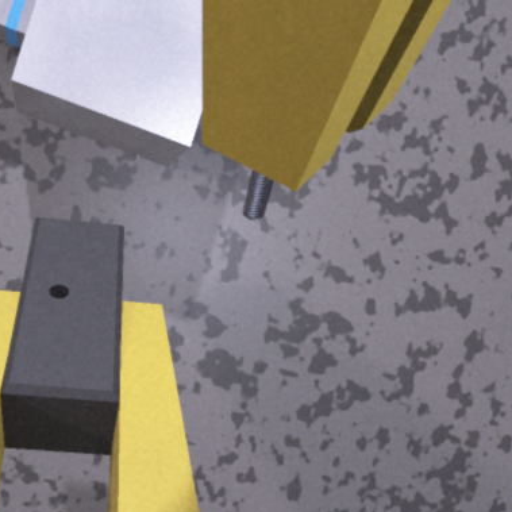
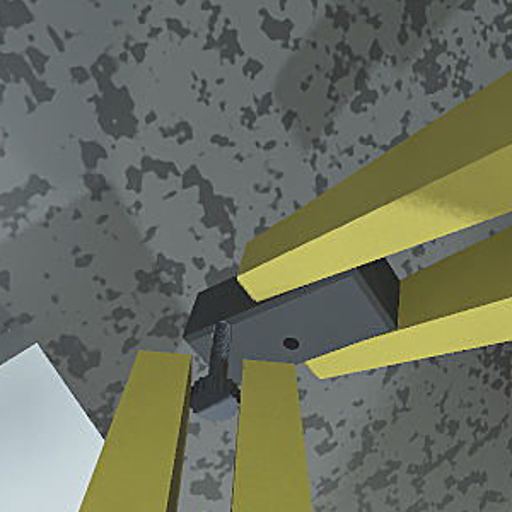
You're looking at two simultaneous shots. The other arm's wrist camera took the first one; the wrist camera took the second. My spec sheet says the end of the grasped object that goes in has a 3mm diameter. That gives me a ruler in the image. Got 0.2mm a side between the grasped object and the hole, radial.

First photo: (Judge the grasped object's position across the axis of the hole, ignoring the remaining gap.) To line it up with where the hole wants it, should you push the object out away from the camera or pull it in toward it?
Push out

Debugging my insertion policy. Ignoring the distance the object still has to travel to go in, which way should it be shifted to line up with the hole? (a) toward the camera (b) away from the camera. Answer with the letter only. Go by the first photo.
b

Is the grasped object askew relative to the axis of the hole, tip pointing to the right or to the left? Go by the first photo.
right

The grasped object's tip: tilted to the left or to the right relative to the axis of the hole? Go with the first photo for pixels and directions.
right

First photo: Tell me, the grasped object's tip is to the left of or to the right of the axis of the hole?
right

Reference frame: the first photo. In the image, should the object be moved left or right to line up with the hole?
Left

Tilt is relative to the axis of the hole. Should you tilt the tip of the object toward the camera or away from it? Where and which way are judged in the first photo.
toward

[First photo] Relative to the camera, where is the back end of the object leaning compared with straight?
Toward the camera
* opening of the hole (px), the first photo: [59, 291]
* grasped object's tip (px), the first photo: [253, 213]
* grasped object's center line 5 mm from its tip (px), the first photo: [261, 183]
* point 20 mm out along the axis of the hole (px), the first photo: [62, 190]
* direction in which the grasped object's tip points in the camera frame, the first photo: [-0.03, 0.61, 0.79]
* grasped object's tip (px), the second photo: [222, 327]
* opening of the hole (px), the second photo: [291, 343]
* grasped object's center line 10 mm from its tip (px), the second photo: [217, 373]
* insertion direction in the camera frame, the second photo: [0.14, -0.73, 0.67]
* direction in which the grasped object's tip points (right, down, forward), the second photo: [0.01, -0.74, 0.67]
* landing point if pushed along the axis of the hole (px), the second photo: [250, 236]
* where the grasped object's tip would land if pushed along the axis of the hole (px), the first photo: [212, 338]

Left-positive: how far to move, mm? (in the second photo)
-12.5 mm
